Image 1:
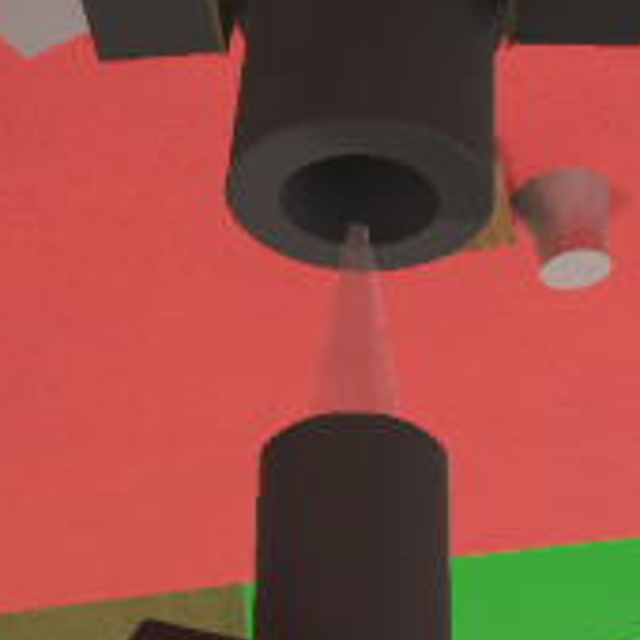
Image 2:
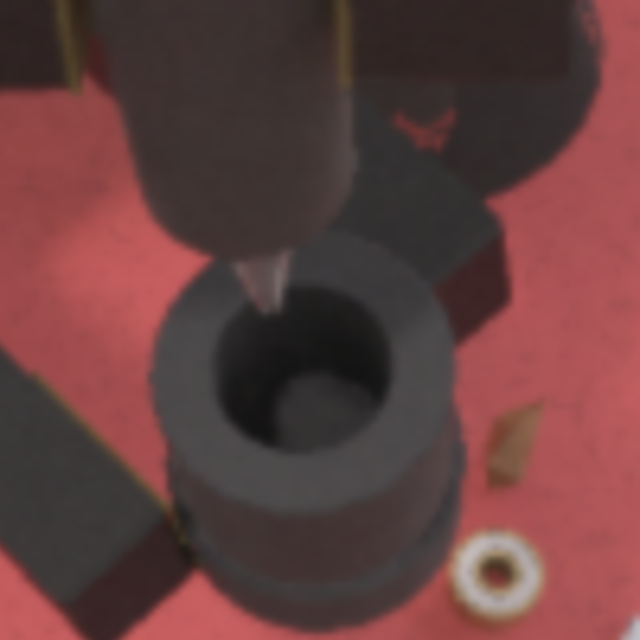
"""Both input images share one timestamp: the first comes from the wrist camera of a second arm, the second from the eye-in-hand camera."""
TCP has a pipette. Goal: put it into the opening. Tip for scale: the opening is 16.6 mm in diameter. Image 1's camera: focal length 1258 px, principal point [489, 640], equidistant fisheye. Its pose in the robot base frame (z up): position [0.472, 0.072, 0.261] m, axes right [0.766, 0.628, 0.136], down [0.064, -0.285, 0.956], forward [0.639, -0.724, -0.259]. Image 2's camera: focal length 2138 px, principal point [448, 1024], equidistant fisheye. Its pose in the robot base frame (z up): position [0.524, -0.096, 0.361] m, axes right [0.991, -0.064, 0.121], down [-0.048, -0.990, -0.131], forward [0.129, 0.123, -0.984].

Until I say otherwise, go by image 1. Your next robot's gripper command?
Tilt the pipette's tail end 3° away from the camera, pivoting on its tip. Shift the pipette 4.6 mm away from the camera. Then guide it straight in.
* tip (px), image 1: [357, 229]
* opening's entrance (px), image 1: [359, 202]
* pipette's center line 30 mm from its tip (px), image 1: [352, 507]
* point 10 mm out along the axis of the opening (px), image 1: [354, 283]
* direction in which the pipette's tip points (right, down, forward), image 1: [-0.03, -0.95, 0.31]
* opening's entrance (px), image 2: [301, 367]
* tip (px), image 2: [268, 303]
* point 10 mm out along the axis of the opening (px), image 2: [296, 328]
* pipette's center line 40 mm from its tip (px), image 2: [229, 71]
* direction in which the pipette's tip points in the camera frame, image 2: [-0.01, 0.10, 0.99]
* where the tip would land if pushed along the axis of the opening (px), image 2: [273, 329]
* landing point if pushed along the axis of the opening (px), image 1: [361, 176]
